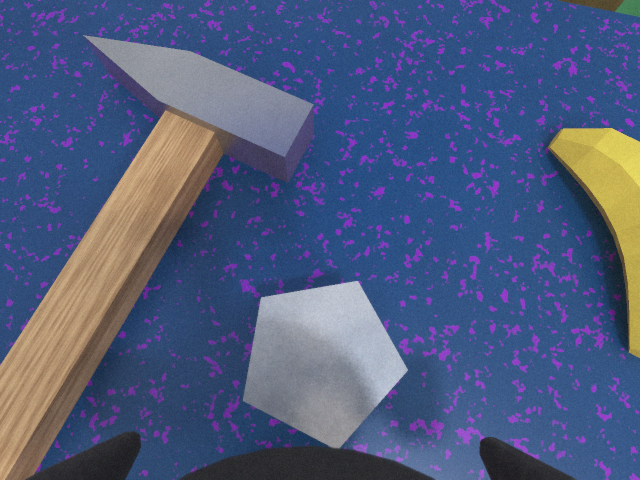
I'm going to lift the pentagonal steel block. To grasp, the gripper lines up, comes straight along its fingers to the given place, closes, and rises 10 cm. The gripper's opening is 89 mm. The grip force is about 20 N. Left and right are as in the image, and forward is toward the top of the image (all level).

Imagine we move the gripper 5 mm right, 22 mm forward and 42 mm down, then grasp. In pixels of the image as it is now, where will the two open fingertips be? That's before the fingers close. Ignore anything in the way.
(201, 359) and (448, 363)

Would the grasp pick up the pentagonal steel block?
Yes

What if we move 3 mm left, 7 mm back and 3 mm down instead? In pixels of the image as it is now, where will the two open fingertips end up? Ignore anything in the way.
(131, 468) and (466, 473)

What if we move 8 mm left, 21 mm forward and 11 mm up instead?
(102, 358) and (456, 364)

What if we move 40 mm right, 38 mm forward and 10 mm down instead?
(296, 303) and (586, 309)

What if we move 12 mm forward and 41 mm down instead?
(184, 390) and (437, 394)
